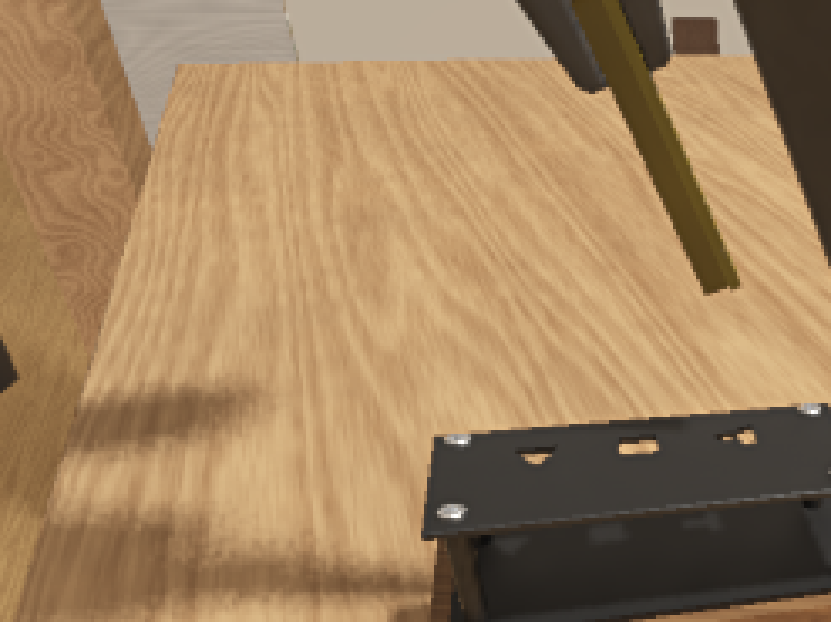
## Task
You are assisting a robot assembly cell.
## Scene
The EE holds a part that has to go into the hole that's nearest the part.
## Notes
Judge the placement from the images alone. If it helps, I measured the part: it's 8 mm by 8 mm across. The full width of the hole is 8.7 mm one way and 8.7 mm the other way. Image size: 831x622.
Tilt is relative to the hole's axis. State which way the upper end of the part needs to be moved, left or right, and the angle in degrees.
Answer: Right, 19 degrees

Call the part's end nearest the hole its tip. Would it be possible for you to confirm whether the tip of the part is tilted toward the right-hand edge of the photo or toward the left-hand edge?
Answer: It is tilted toward the right-hand edge.

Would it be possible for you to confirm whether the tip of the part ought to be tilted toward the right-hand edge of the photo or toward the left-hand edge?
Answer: It ought to be tilted toward the left-hand edge.
